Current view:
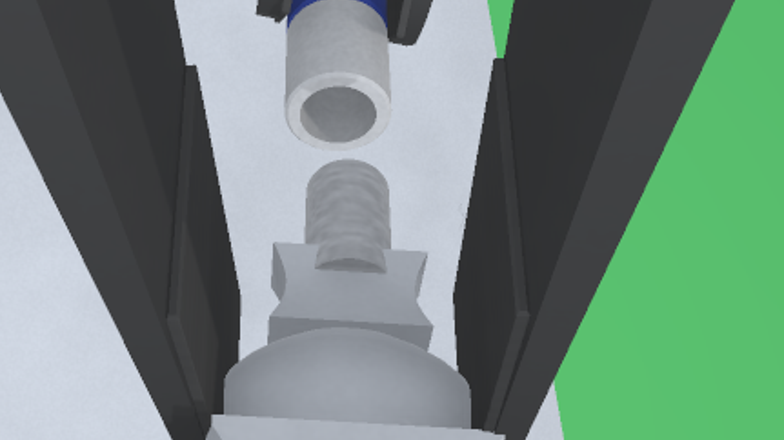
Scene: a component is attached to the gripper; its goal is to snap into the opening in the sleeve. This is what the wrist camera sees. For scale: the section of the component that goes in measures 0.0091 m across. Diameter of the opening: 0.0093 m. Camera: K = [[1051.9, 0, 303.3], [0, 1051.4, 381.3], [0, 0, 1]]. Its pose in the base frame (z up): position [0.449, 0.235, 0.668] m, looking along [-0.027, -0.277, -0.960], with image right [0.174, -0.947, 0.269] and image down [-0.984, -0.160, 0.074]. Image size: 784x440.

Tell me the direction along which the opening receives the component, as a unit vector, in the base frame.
[0.83, -0.02, -0.56]
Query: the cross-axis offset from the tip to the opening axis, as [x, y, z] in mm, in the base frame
[-2.3, -0.5, -3.4]
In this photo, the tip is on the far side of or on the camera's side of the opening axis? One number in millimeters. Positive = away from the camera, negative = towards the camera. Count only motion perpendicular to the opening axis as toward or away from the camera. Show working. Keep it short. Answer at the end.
Tip at (347, 190), opening at (338, 115)
Gap along the axis ≈ 15.6 mm
Pushed straight in, it lands at (345, 90)
Its miss has a component of 25.0 px towards the camera
Scale that way ≈ 6.23 px/mm
Offset = 25.0 / 6.23 = 4.0 mm
Answer: -4.0
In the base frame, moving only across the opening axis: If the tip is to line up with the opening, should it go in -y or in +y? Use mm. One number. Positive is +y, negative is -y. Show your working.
Move right ≈ -1.0 mm, along [0.19, -0.93, 0.31]
Move away from the camera ≈ 4.0 mm, along [-0.53, -0.36, -0.77]
y: -1.0 × -0.93 + 4.0 × -0.36 = -0.5 mm
Answer: -0.5
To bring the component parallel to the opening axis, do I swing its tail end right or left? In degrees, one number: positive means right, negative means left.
+1
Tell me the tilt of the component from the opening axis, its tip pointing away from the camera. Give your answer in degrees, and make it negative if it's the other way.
+8
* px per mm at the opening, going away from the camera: 6.1
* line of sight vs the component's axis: 40 degrees
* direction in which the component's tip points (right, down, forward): [0.02, -0.77, 0.63]
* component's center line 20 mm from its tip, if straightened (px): (350, 341)
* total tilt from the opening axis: 8 degrees
